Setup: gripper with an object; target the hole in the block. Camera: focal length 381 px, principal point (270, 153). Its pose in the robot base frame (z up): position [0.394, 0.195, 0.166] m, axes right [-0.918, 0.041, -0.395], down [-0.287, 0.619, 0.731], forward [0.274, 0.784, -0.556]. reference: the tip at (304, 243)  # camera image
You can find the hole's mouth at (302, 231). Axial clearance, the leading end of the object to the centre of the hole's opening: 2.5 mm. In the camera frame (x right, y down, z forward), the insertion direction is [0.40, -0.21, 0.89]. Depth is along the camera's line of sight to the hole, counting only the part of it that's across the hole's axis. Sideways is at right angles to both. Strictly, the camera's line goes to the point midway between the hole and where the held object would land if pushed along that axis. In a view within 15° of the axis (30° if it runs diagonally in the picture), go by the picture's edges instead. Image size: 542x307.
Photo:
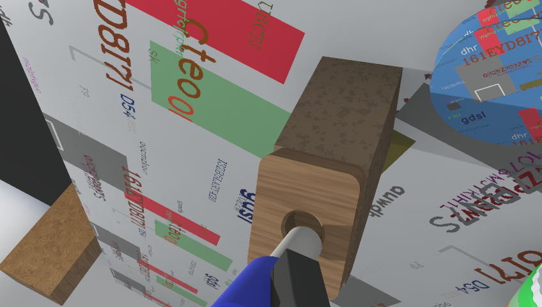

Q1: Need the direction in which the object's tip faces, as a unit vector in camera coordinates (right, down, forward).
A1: [0.35, -0.18, 0.92]

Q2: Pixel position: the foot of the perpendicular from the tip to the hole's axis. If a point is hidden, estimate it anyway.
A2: (300, 233)

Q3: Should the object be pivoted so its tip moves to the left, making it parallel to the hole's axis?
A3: No

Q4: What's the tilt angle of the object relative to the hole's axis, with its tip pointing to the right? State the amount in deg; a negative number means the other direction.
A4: -2

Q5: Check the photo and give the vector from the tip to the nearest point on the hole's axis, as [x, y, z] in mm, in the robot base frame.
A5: [2.5, -2.6, -2.1]

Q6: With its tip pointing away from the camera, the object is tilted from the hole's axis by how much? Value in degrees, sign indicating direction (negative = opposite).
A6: 3

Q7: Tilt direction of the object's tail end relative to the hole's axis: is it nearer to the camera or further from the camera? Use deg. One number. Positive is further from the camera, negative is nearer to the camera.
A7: -3

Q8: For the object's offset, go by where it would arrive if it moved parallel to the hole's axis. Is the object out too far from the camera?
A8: Yes

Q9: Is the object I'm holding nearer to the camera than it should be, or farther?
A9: It's farther than it should be.

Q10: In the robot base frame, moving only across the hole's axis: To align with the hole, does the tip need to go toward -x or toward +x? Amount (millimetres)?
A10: 2.5 mm +x

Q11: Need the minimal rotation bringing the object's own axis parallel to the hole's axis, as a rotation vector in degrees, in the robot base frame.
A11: [-2, 2, 2]

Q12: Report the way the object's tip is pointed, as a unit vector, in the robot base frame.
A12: [-0.01, 0.62, -0.78]

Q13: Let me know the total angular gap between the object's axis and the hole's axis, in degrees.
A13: 3
